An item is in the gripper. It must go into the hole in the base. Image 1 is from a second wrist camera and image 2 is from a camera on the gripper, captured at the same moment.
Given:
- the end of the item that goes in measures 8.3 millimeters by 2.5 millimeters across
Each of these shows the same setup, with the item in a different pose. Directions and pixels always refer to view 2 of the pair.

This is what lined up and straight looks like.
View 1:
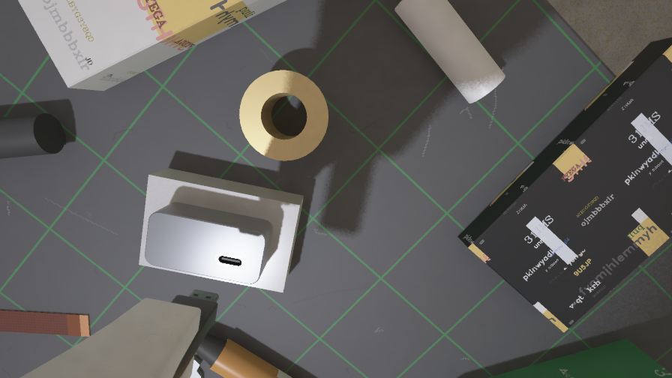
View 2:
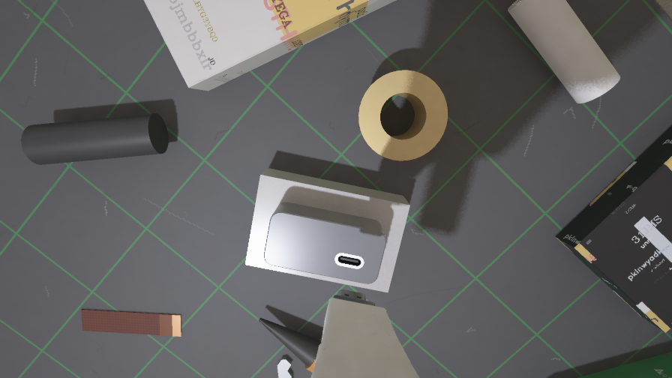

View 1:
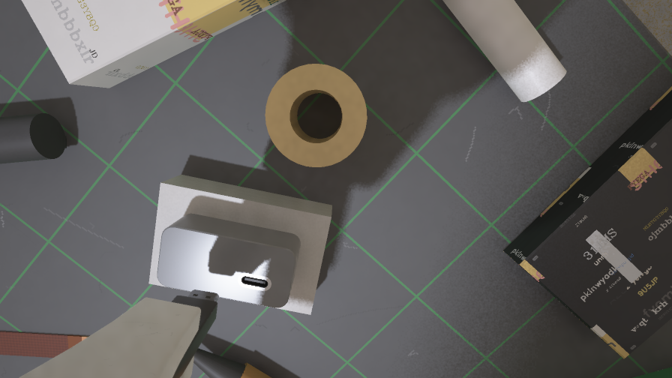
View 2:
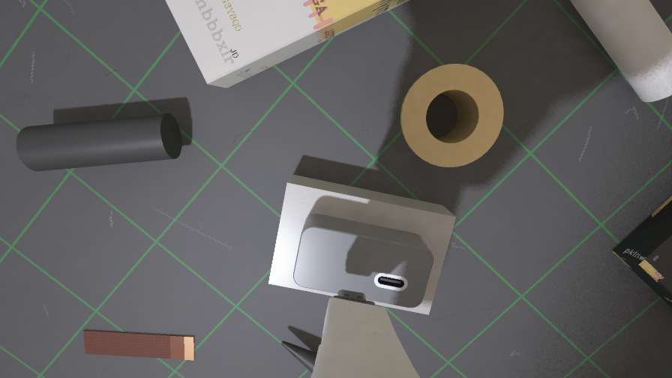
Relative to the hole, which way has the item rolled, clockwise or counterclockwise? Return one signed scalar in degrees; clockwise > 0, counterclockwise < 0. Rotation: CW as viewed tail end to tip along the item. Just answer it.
-1.9
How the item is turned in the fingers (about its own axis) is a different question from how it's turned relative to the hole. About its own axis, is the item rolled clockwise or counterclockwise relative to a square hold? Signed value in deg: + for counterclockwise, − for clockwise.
1.9
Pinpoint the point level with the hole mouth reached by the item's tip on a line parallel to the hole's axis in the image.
[350, 282]
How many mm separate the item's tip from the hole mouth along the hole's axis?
9 mm
